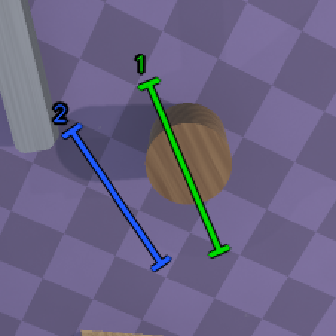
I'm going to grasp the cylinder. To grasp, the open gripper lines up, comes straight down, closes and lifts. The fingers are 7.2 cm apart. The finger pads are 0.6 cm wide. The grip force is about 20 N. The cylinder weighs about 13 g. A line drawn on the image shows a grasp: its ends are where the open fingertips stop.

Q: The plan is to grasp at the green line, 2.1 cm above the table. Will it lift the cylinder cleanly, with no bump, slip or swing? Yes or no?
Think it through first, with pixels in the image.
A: Open fingertips: [148, 83] and [219, 251]
Way in: clear.
The fingers overlap it by 0.7 cm from their tips.
Width at the pads: 3.0 cm
Once gripped, the pads press on it head-on.
Weight: about 13 g
Center of mass: [188, 151], 0.3 cm horizontally from the middle of where it's gripped
The pads can hold that.
Answer: Yes
